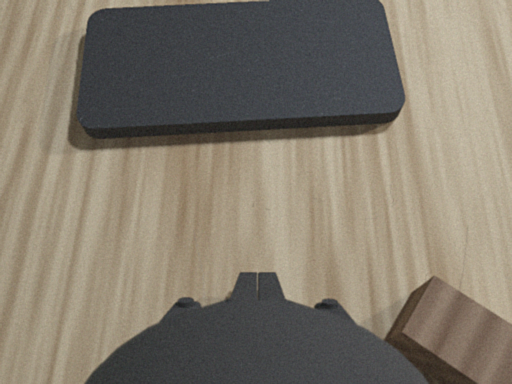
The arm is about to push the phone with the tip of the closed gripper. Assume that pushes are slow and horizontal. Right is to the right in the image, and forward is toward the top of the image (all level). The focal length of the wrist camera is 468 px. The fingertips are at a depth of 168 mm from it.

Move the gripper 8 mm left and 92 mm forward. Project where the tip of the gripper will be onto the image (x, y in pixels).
(239, 80)

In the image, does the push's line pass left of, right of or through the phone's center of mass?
Through it

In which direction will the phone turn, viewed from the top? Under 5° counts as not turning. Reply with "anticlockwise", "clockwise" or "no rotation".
no rotation

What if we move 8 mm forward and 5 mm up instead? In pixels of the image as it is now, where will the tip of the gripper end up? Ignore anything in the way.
(256, 260)

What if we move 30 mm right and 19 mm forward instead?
(337, 235)

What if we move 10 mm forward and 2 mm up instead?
(257, 258)

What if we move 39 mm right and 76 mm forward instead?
(349, 109)

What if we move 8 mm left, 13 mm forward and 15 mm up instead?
(232, 237)
